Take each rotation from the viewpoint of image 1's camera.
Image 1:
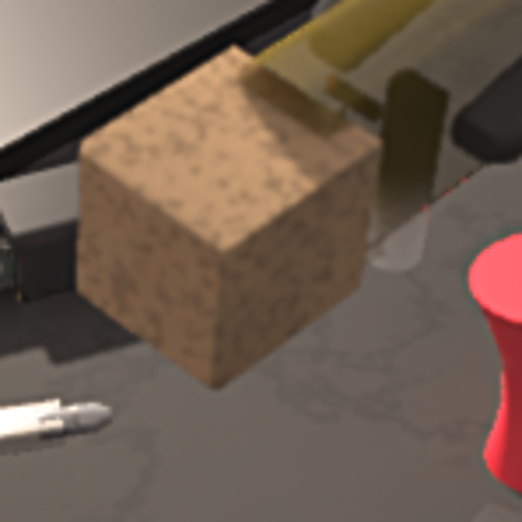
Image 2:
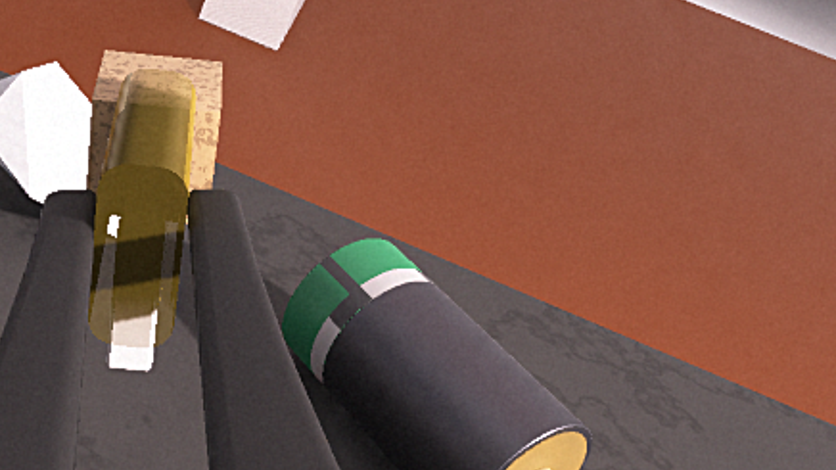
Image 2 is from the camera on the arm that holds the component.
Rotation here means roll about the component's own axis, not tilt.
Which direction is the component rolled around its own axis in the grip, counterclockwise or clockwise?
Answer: counterclockwise
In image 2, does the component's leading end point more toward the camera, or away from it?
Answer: away
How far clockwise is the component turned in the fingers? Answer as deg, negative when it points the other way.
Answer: -5
